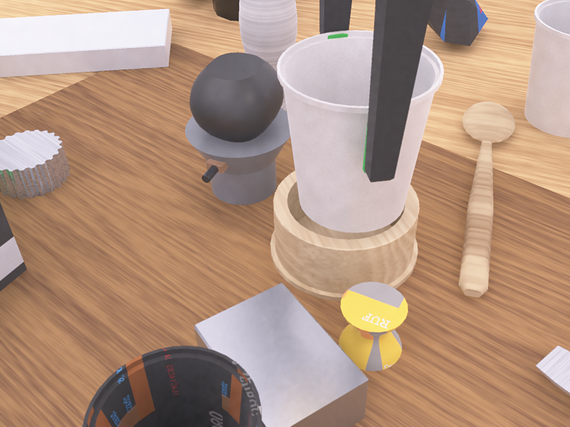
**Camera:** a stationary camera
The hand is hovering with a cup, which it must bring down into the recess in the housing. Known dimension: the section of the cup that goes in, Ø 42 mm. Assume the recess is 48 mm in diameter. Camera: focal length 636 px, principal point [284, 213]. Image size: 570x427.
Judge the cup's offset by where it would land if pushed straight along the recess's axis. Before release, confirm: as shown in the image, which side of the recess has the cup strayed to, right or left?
Right
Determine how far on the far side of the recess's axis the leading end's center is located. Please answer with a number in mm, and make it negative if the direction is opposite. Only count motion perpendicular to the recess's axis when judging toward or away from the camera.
-4
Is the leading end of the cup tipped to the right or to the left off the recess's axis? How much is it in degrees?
0°
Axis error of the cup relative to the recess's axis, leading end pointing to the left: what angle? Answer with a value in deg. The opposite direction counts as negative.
0
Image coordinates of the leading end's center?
[351, 197]
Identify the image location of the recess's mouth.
[345, 199]
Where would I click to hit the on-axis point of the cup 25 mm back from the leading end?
[354, 145]
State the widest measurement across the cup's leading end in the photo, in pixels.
105
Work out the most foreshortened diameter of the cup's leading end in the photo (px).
65
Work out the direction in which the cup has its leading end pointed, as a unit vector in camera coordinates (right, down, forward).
[0.02, 0.76, 0.64]
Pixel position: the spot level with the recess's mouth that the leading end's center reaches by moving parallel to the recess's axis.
[351, 206]
